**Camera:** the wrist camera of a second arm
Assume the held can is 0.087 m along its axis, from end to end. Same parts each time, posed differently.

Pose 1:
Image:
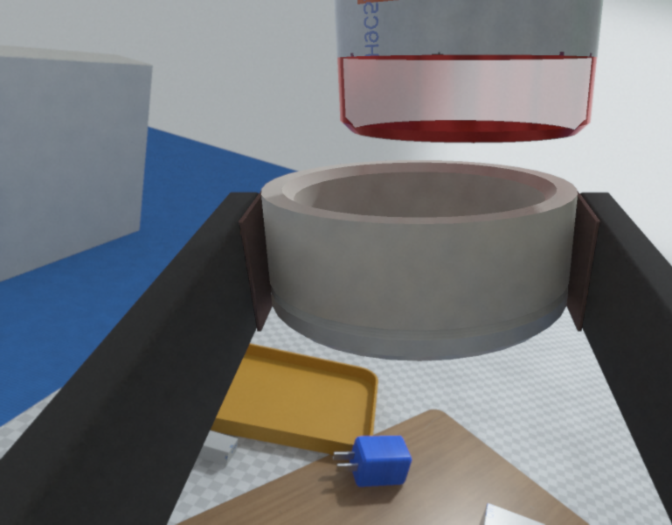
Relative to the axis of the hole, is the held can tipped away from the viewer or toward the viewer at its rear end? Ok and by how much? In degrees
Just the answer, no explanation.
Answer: 0°
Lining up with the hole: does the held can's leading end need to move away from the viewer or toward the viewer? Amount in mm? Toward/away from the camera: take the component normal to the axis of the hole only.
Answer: toward, 1.4 mm
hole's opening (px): (419, 183)
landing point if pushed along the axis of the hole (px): (461, 182)
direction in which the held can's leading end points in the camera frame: [0.00, 0.94, 0.33]

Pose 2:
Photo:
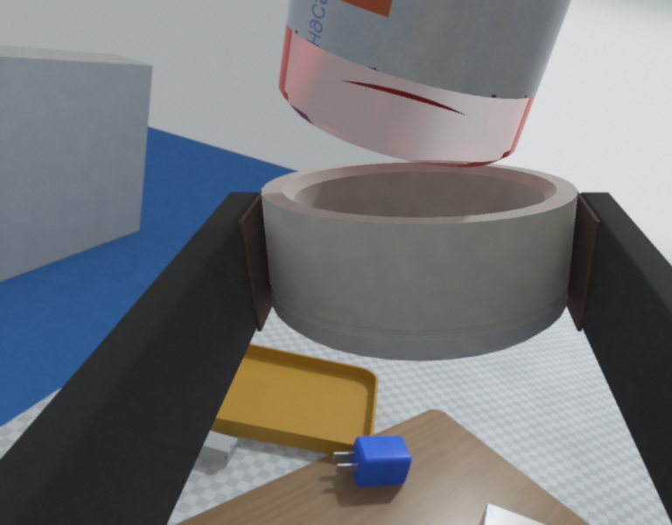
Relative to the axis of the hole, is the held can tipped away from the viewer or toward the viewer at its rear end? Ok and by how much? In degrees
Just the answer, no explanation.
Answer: toward, 12°
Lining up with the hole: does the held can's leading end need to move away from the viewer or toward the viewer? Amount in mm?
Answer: toward, 3.6 mm
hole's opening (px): (419, 183)
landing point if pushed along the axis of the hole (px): (400, 180)
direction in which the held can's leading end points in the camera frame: [-0.26, 0.83, 0.50]

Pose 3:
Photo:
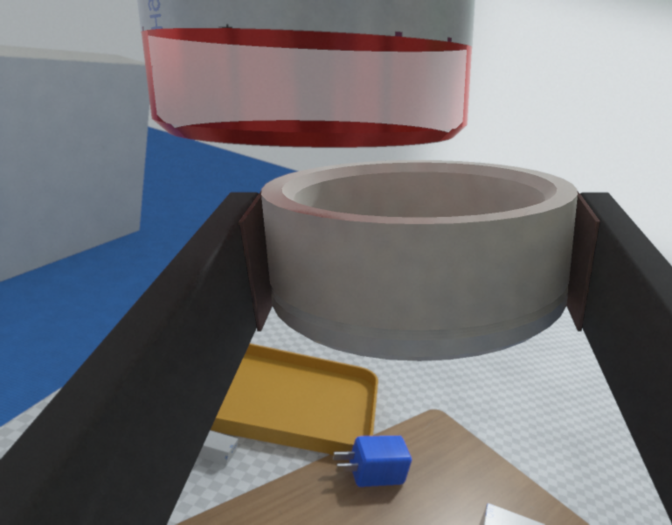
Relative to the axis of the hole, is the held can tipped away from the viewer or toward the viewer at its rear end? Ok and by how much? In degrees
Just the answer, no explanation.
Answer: away, 1°
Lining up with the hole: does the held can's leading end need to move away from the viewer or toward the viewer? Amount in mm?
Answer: away, 18.2 mm
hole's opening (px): (419, 183)
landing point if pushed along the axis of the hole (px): (322, 206)
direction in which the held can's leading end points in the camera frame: [-0.03, 0.95, 0.32]

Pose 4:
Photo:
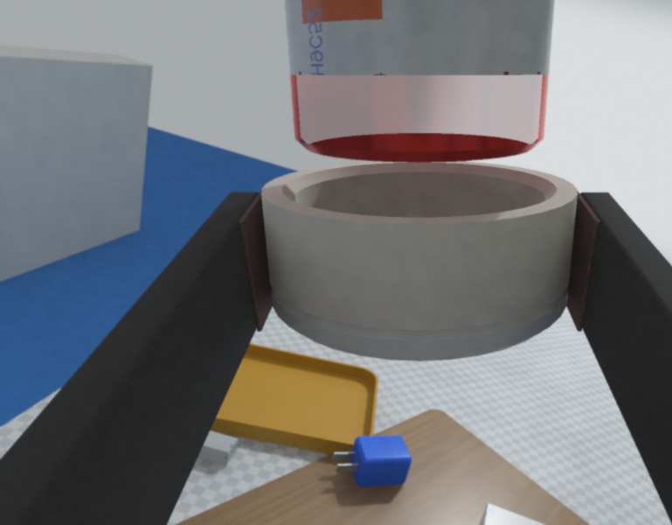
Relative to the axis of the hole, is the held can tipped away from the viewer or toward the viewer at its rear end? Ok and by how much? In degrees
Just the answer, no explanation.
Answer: 0°
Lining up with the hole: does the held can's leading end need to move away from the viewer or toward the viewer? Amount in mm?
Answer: 0.0 mm
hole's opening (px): (419, 183)
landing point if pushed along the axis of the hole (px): (419, 183)
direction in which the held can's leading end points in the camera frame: [0.00, 0.94, 0.33]

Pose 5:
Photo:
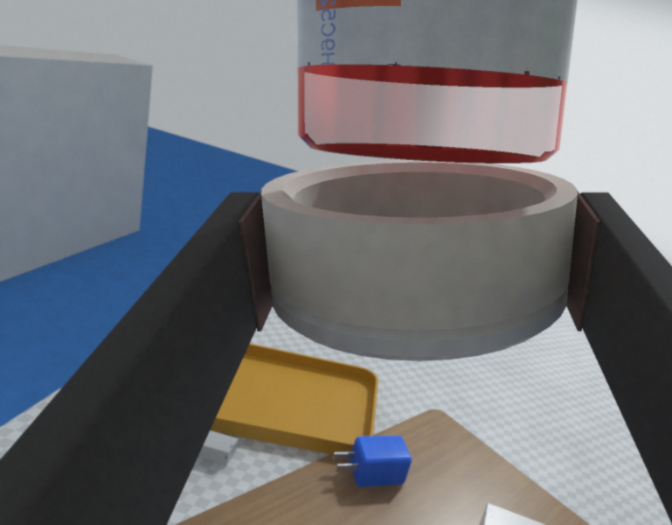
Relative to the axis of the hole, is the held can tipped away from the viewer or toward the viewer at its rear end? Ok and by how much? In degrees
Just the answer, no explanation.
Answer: away, 4°
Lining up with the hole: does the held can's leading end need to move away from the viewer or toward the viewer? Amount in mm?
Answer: away, 5.5 mm
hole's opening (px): (419, 183)
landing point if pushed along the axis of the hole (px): (427, 189)
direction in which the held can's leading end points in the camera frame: [-0.05, 0.96, 0.26]

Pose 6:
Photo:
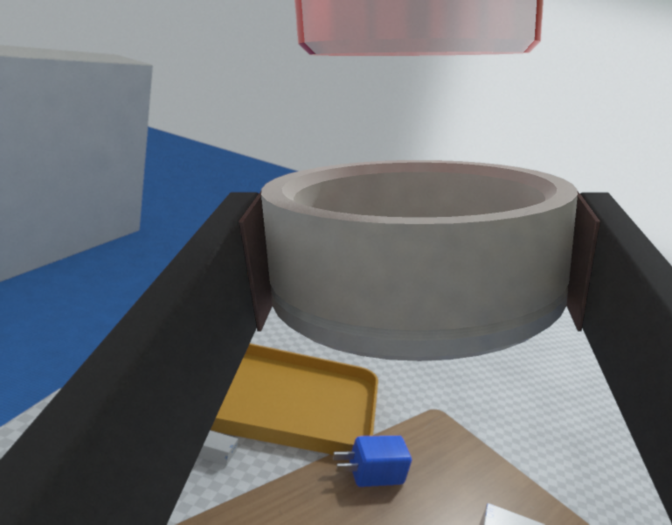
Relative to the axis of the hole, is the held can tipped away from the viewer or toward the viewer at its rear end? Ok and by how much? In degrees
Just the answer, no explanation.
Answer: toward, 1°
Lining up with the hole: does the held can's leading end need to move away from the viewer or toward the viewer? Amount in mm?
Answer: toward, 9.0 mm
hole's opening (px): (419, 183)
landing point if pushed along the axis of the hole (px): (419, 175)
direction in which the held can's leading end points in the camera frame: [0.01, 0.94, 0.34]

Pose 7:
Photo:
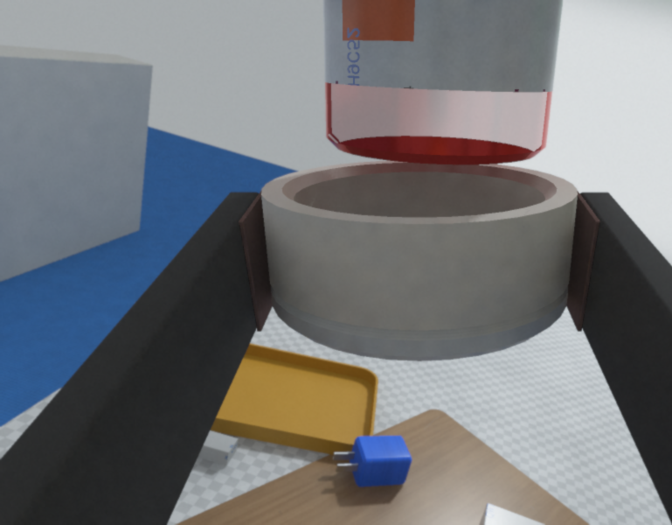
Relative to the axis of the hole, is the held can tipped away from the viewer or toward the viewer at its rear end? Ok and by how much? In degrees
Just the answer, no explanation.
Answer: 0°
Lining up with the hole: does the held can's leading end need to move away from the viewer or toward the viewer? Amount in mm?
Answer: toward, 13.7 mm
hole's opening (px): (419, 183)
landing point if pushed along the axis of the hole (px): (435, 171)
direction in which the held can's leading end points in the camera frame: [-0.04, 0.94, 0.33]
